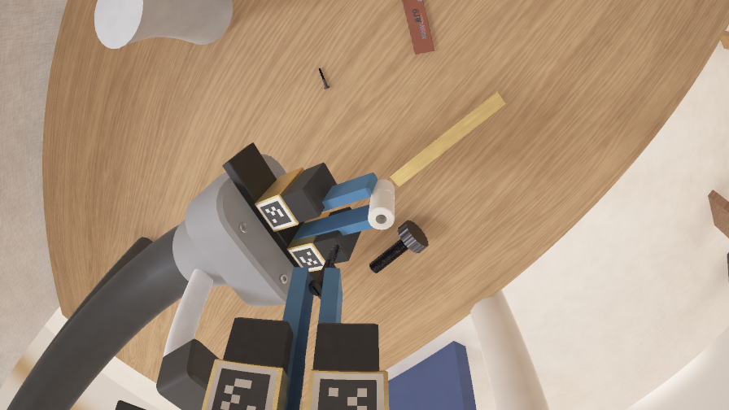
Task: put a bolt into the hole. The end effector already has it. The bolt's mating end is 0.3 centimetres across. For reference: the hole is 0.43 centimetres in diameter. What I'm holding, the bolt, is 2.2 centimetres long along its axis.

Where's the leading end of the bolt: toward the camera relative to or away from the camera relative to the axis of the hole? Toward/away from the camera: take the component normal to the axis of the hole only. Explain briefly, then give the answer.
Tip at (337, 247), hole at (381, 219)
Gap along the axis ≈ 14.3 mm
Pushed straight in, it lands at (342, 225)
Its miss has a component of 12.4 px away from the camera
Scale that way ≈ 2.13 px/mm
Offset = 12.4 / 2.13 = 5.8 mm
Answer: Away
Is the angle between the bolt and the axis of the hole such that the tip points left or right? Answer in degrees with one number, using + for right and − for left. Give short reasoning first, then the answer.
Tip at (337, 247)
20 mm back along its center line: (318, 285)
If it were straight, that would be at (327, 286)
The difference has a component of 9.1 px left
At about 3.19 px/mm, that's 9.1 / 3.19 = 2.9 mm
Its back end leans asin(2.9 / 20) = 8° that way, so its tip points right
Answer: 8
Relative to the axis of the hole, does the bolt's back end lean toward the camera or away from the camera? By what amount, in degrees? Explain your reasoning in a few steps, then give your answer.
Tip at (337, 247)
20 mm back along its center line: (318, 285)
If it were straight, that would be at (327, 286)
The difference has a component of 2.0 px away from the camera
At about 2.21 px/mm, that's 2.0 / 2.21 = 0.9 mm
Its back end leans asin(0.9 / 20) = 3° that way, so its tip points toward the camera
Answer: 3° away
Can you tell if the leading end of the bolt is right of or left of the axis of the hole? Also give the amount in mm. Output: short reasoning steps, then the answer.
Tip at (337, 247), hole at (381, 219)
Gap along the axis ≈ 14.3 mm
Pushed straight in, it lands at (342, 225)
Its miss has a component of 37.1 px left
Scale that way ≈ 2.55 px/mm
Offset = 37.1 / 2.55 = 14.5 mm
Answer: 14.5 mm left
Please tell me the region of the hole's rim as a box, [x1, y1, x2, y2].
[375, 214, 386, 223]
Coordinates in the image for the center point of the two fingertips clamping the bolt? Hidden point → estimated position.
(319, 279)
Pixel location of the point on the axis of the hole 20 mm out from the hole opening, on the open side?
(378, 251)
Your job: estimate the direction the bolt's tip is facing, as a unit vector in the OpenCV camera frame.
[0.22, -0.51, 0.83]
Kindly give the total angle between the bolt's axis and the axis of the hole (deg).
9
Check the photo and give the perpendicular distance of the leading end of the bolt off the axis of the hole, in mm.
15.7
